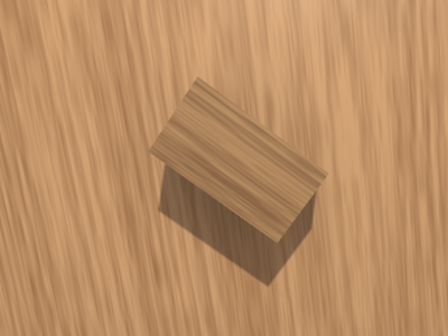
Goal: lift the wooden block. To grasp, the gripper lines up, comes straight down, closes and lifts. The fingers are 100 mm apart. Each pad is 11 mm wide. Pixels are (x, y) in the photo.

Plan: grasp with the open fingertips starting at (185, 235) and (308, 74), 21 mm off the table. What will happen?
It's held firmly, and lifts cleanly.
